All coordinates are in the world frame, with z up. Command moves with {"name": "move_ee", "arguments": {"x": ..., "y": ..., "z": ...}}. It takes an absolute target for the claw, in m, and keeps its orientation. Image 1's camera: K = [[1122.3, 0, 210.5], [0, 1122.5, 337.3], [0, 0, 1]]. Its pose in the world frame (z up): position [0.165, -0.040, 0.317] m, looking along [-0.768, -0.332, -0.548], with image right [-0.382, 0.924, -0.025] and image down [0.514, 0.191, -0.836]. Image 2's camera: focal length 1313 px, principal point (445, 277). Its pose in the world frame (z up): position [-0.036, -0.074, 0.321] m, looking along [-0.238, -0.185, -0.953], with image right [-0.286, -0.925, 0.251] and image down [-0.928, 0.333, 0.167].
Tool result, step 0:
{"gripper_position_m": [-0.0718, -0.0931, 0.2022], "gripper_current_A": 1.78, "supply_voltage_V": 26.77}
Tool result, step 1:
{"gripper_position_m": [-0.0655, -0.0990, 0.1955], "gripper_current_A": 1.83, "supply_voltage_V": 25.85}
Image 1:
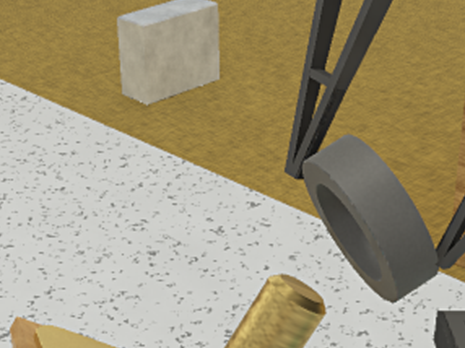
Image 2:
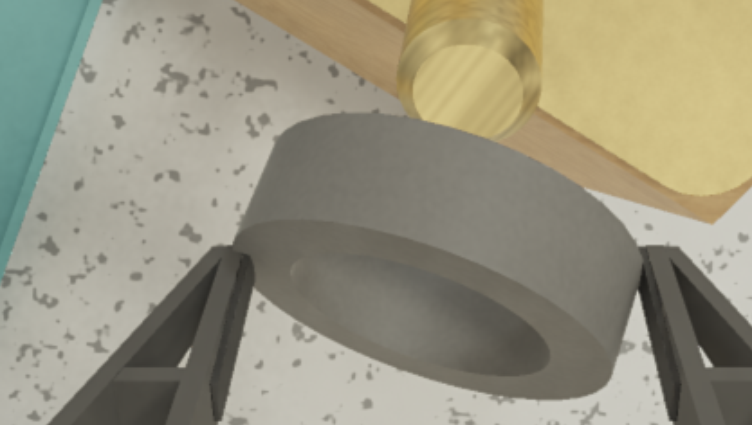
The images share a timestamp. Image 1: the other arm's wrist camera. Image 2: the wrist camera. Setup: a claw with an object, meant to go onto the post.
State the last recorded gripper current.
1.83 A

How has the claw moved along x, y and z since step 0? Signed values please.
[0.0063, -0.0059, -0.0067]

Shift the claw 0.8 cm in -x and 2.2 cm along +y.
{"name": "move_ee", "arguments": {"x": -0.0735, "y": -0.0770, "z": 0.1955}}

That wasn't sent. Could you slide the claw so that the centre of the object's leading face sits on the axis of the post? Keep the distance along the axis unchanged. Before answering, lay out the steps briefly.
Now at [-0.0655, -0.0990, 0.1955]
Move by [0.0044, -0.0010, 0.0025]
x: -0.0655 + 0.0044 = -0.0611
y: -0.0990 - 0.0010 = -0.1000
z: 0.1955 + 0.0025 = 0.1980
Final answer: {"name": "move_ee", "arguments": {"x": -0.0611, "y": -0.1000, "z": 0.1980}}
